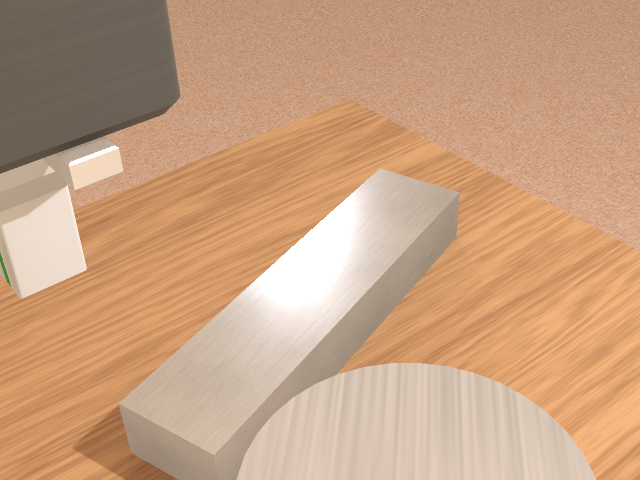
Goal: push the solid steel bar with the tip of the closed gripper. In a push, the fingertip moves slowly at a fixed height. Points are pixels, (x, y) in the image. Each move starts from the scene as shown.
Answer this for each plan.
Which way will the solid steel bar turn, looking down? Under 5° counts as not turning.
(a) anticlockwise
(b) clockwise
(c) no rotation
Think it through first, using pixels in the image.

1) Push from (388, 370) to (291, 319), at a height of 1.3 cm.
Center of mass: (315, 306)
Looking along the push, its line passes 1.2 cm left of the center of mass.
Pushing on the left turns it clockwise.
Answer: b

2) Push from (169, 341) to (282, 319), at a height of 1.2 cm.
Center of mass: (315, 306)
Looking along the push, its line passes 0.2 cm right of the center of mass.
The fingertip meets that side 48° from head-on, so it slides along it, and the force ends up right of the center of mass.
That turns it counterclockwise.
Answer: a
